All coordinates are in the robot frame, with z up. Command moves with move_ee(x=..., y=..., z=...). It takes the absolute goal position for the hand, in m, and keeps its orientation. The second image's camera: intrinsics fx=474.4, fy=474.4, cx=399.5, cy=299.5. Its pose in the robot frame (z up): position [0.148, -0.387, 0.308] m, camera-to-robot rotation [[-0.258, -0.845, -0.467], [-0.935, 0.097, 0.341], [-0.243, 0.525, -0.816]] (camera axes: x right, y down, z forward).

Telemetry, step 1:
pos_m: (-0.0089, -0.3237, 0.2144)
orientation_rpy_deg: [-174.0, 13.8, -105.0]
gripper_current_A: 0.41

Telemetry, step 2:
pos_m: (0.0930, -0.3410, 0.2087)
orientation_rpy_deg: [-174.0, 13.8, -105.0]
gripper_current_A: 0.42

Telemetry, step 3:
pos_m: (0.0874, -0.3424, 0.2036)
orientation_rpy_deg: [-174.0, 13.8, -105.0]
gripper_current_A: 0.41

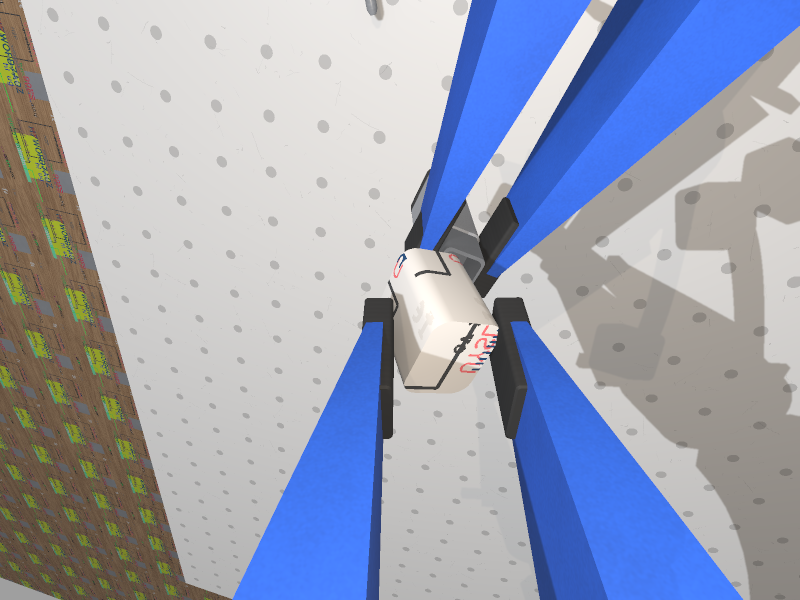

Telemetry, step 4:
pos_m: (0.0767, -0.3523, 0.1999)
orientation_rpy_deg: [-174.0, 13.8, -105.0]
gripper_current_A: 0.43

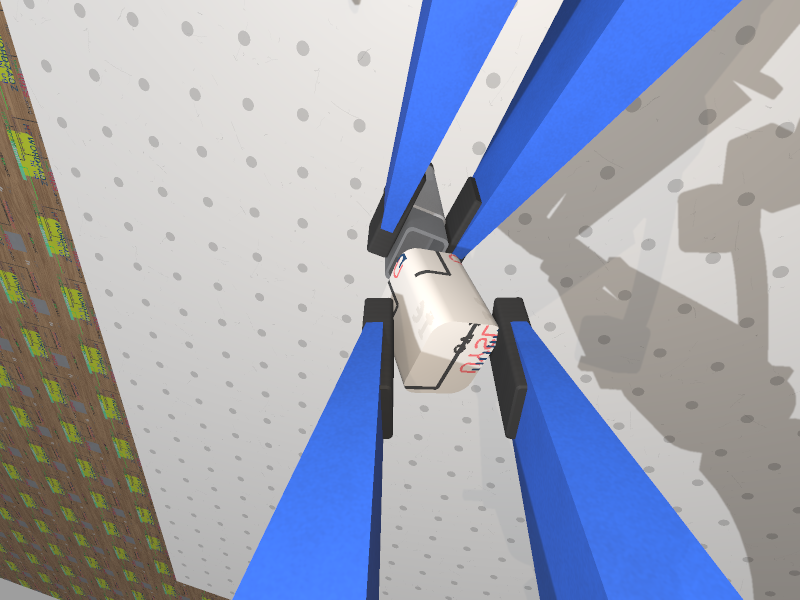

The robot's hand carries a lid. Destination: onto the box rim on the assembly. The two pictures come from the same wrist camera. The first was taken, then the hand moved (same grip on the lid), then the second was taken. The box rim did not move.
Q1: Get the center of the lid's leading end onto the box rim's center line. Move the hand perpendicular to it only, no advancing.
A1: move_ee(x=0.0769, y=-0.3525, z=0.1999)

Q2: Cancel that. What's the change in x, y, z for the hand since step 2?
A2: (-0.0163, -0.0113, -0.0088)

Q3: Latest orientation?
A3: [-174.0, 13.8, -105.0]

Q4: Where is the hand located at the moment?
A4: (0.0767, -0.3523, 0.1999)

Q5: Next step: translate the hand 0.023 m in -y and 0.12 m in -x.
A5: move_ee(x=-0.0433, y=-0.3753, z=0.1999)
